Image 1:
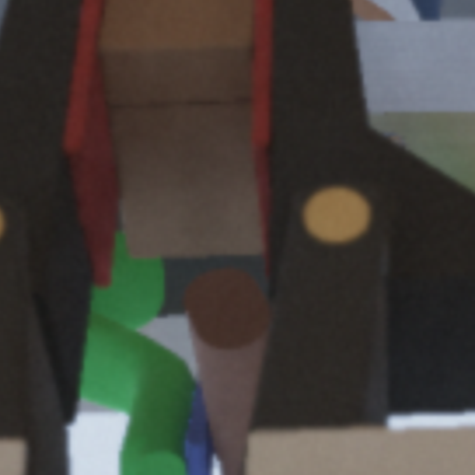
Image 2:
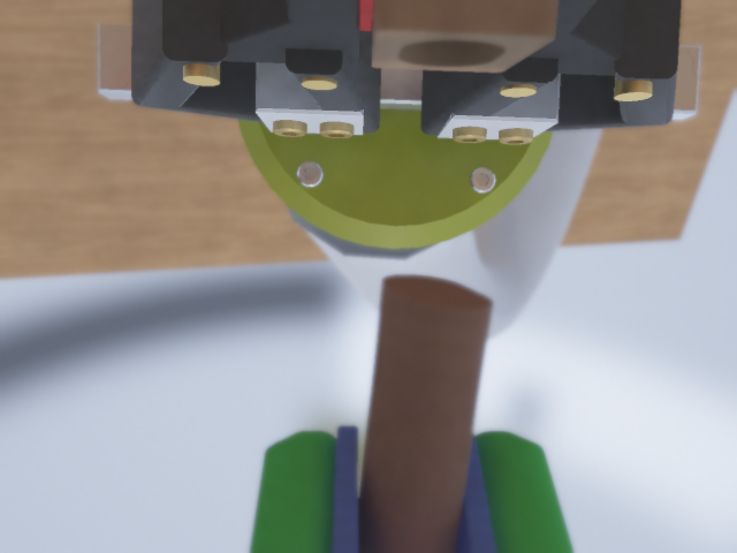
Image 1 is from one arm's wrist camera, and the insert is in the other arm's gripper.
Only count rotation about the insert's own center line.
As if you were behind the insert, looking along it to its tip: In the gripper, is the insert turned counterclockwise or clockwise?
clockwise

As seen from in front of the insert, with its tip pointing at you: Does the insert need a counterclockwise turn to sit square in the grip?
no
